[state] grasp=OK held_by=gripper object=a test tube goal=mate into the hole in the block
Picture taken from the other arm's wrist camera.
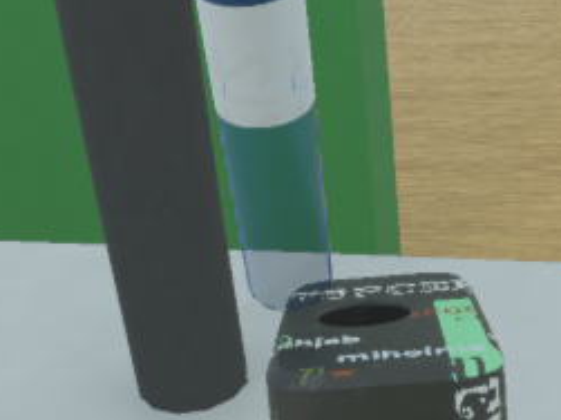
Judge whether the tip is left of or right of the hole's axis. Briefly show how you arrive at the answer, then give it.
Tip at (290, 285), hole at (363, 313)
Gap along the axis ≈ 4.4 mm
Pushed straight in, it lands at (294, 320)
Its miss has a component of 69.5 px left
Scale that way ≈ 8.1 px/mm
Offset = 69.5 / 8.1 = 8.6 mm
Final answer: Left

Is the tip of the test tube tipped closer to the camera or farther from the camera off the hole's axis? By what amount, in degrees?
Farther, 29 degrees

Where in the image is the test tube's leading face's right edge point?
(328, 281)

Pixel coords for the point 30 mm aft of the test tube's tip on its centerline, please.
(260, 68)

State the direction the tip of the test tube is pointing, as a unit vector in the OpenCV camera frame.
[0.07, 0.72, 0.69]

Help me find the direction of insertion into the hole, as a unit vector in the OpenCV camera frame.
[0.09, 0.96, 0.25]

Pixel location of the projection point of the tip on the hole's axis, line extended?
(360, 278)

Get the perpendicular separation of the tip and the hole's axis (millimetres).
8.6 mm
